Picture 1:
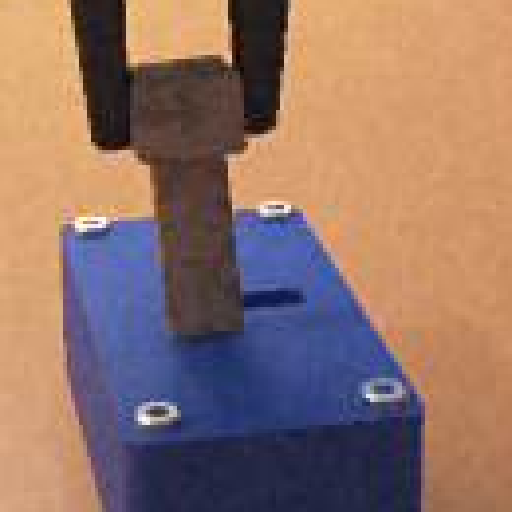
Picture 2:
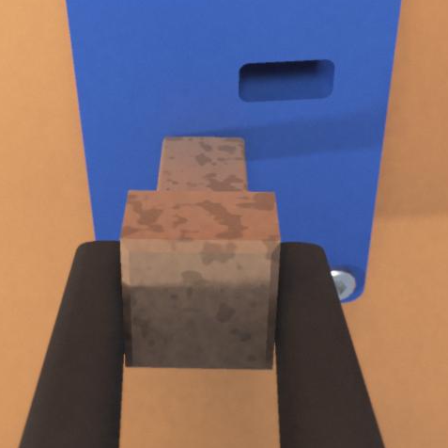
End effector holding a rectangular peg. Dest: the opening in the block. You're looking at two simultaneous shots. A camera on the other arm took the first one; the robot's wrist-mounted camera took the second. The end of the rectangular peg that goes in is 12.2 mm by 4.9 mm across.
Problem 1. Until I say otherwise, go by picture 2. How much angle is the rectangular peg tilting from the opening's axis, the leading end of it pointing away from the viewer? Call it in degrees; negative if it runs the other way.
10
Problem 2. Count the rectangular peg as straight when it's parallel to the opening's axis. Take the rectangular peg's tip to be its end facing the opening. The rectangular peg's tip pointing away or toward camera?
away
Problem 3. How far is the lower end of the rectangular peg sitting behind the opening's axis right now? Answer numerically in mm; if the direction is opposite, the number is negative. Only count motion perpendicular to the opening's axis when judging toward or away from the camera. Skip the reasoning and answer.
8.9
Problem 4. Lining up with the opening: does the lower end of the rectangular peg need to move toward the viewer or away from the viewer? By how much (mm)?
8.9 mm toward
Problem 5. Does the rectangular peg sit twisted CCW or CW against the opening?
It sits twisted 2° CW.
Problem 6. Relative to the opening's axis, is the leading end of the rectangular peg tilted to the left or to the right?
Right
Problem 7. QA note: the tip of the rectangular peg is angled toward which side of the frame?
Right
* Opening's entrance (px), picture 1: (264,299)
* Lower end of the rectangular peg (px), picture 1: (205,328)
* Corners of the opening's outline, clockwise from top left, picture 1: (220,295), (299,288), (308,303), (228,311)
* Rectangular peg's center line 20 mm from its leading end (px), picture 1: (192,208)
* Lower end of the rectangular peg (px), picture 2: (203,152)
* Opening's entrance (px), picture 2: (286,81)
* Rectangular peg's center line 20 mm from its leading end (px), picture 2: (201,214)
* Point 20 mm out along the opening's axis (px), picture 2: (305,159)
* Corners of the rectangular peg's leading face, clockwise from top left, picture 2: (162,136), (244,137), (243,167), (163,166)
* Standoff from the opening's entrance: 0.9 mm
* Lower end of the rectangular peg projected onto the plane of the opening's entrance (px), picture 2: (203,148)
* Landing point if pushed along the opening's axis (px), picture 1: (205,334)
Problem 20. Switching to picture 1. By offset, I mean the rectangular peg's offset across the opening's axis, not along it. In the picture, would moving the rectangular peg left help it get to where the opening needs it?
No
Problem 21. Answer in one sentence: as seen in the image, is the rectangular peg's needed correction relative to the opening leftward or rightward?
Its needed correction is rightward.
